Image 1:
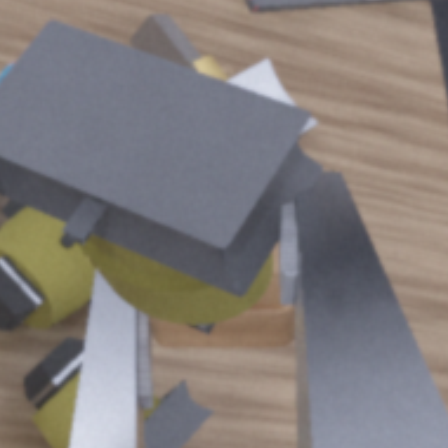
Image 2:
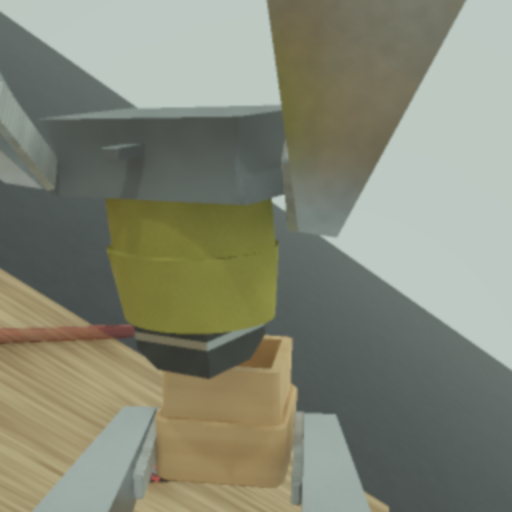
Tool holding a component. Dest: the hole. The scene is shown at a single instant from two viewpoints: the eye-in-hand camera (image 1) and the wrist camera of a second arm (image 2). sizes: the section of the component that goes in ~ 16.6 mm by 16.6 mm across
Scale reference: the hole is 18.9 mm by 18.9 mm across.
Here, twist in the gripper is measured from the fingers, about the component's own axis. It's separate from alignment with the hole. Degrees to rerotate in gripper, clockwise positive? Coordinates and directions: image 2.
-28°
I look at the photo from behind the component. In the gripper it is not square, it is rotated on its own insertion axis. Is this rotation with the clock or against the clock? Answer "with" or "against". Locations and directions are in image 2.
with
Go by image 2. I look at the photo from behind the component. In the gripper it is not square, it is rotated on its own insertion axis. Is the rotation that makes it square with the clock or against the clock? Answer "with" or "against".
against
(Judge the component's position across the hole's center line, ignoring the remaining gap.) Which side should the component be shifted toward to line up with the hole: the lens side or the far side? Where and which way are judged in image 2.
the far side
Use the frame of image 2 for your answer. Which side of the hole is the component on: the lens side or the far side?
the lens side
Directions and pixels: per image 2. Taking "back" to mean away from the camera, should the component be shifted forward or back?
back
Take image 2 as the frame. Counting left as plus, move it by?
-4.9 mm
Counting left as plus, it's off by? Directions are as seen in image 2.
4.9 mm
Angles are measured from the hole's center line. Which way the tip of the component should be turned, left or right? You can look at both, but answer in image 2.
It should be turned to the left.
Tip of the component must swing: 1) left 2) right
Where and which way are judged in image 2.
1
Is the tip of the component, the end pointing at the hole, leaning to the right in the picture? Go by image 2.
Yes
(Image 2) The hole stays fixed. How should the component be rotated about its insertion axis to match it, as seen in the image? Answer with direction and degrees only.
counterclockwise 29 degrees
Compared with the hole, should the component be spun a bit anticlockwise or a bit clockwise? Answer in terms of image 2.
anticlockwise
